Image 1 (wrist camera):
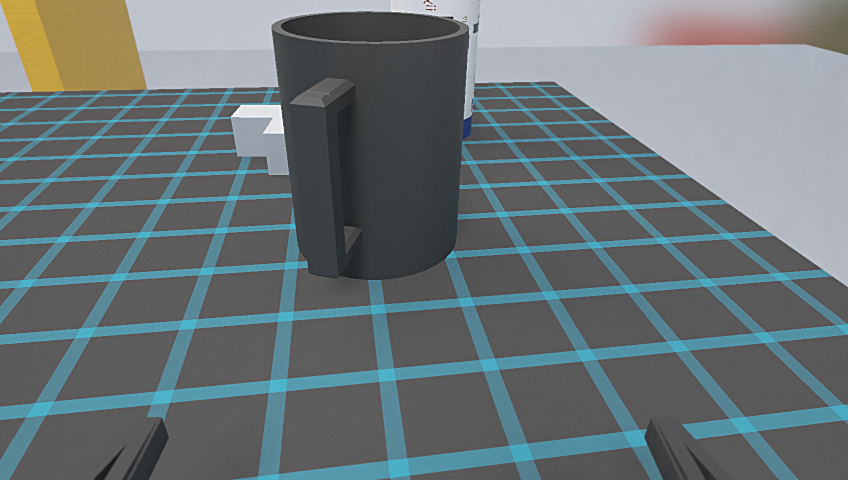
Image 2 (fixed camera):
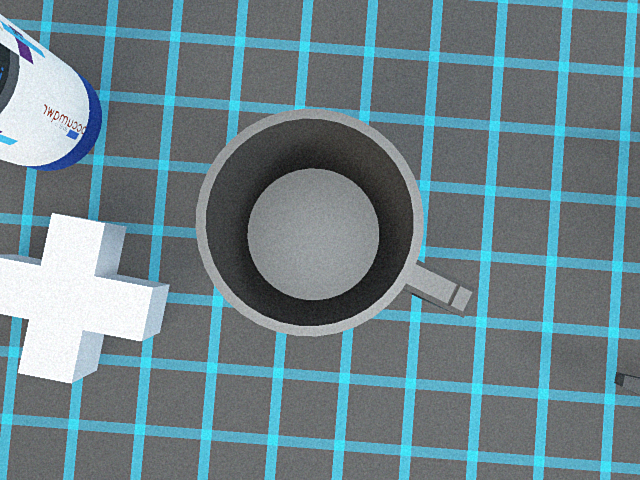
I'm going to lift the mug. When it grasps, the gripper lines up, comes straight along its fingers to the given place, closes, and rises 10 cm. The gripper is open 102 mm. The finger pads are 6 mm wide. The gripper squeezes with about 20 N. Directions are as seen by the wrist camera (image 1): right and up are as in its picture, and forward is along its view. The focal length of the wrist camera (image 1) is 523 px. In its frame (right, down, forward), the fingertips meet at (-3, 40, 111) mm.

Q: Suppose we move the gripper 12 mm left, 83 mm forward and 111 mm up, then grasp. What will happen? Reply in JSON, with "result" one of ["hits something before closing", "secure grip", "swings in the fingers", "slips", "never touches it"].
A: {"result": "slips"}

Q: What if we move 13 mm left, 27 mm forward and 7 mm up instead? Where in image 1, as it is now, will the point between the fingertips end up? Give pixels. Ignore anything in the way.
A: (363, 364)

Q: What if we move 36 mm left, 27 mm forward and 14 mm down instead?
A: (275, 446)
